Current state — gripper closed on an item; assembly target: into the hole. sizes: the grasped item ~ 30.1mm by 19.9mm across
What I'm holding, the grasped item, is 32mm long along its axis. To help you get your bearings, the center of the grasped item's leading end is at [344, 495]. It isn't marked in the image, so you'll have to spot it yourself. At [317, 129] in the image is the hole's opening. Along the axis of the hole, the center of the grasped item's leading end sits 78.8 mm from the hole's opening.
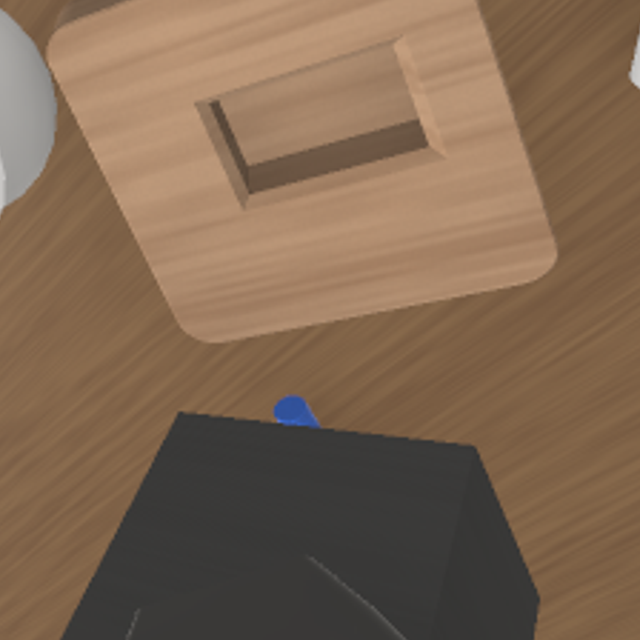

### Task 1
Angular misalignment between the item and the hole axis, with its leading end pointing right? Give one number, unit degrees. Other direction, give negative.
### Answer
21
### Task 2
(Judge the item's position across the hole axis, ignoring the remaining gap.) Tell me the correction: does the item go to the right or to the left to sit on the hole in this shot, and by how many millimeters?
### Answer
To the right, 4.7 millimeters
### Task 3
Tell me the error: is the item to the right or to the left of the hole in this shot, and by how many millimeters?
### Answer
To the left, 4.7 millimeters
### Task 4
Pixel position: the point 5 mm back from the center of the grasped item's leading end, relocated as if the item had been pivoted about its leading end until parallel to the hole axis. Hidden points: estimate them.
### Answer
[350, 535]
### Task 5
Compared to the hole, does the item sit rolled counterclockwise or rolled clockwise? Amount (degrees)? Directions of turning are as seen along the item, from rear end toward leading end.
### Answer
Counterclockwise, 1°
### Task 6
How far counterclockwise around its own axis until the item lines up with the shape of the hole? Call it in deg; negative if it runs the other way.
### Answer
-1
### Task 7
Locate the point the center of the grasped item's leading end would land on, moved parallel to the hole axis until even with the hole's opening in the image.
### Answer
[288, 131]
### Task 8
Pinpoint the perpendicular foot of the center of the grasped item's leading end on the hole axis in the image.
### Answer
[394, 499]
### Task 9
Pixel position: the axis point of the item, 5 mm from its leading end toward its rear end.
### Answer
[330, 534]
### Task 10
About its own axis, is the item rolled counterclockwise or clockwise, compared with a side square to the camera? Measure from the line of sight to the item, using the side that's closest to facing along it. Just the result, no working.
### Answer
Counterclockwise
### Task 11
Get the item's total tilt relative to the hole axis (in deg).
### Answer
21°
